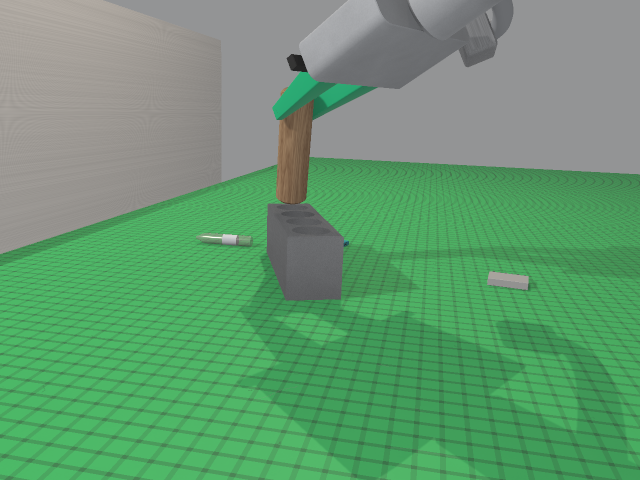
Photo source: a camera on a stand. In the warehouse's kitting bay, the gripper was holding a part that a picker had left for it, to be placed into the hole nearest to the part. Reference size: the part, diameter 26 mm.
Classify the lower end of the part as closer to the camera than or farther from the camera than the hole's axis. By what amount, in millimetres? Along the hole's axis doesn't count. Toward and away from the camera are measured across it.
Hard to tell from this view: somewhere between 15.0 mm closer and 5.0 mm farther. A closer look or another angle would help.

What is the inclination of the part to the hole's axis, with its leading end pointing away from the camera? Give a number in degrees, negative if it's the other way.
+17.0

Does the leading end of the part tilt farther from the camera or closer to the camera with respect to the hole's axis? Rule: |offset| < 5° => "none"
farther

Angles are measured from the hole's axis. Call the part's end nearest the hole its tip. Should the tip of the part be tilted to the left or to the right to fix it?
The tip should be tilted to the right.

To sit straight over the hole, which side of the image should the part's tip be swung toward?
Right

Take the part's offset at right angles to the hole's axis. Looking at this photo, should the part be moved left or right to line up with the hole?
It should be moved right.
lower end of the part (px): (291,198)
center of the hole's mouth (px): (297,214)
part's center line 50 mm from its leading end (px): (294,142)
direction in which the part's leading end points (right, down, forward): [-0.08, 0.86, 0.51]
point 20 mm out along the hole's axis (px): (298,190)
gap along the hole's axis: 13.2 mm
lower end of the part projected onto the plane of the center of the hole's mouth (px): (290,213)
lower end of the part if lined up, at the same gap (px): (298,198)
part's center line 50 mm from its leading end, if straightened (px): (292,139)
